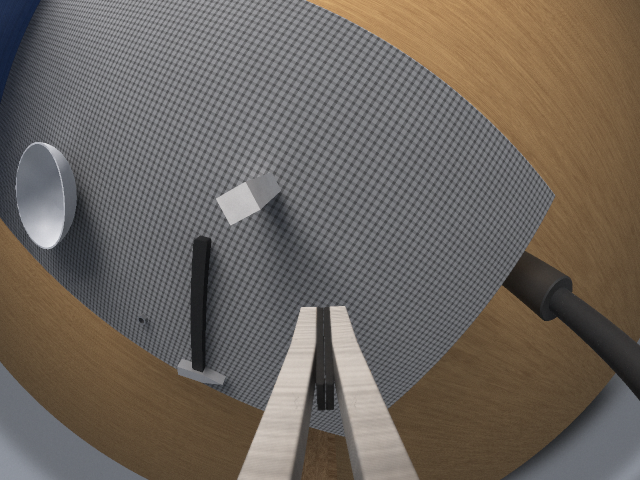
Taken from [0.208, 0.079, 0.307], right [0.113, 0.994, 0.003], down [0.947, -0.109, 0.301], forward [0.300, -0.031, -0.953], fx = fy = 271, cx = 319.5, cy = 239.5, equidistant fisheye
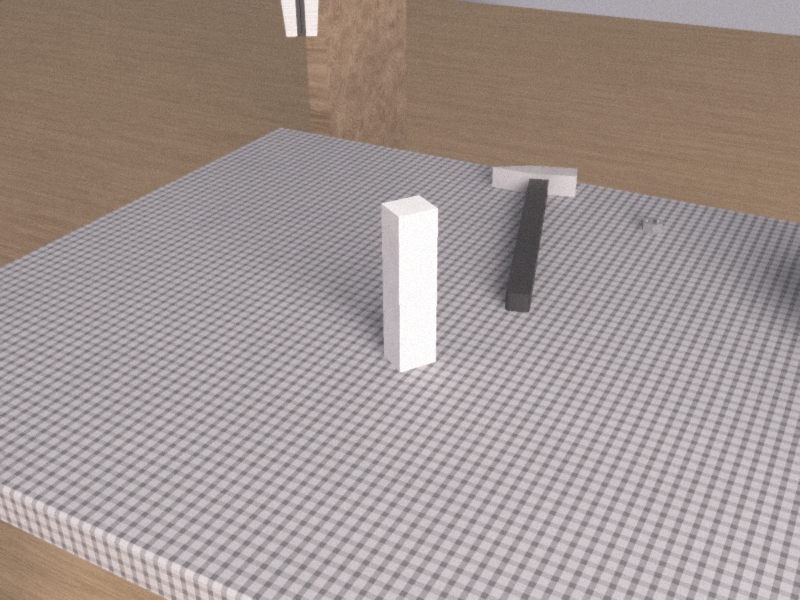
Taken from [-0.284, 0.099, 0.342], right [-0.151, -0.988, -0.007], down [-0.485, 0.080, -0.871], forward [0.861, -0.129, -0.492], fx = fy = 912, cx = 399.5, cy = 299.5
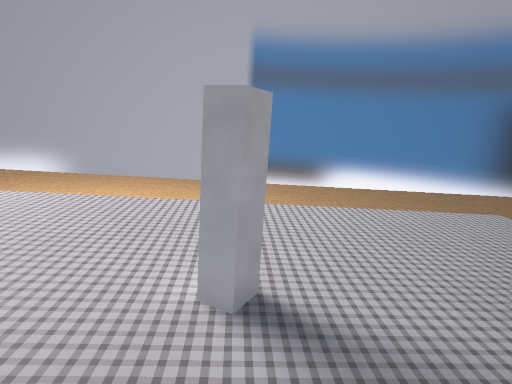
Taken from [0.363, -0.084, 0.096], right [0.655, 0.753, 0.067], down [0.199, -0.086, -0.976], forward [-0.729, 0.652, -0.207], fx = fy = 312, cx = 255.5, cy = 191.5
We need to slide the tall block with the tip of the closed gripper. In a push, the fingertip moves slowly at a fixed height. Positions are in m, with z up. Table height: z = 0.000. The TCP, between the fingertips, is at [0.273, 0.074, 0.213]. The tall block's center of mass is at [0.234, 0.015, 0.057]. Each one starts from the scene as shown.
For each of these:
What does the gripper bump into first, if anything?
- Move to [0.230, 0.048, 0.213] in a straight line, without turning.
Nothing
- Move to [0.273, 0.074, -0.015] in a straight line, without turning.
The table
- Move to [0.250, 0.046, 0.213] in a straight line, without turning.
Nothing
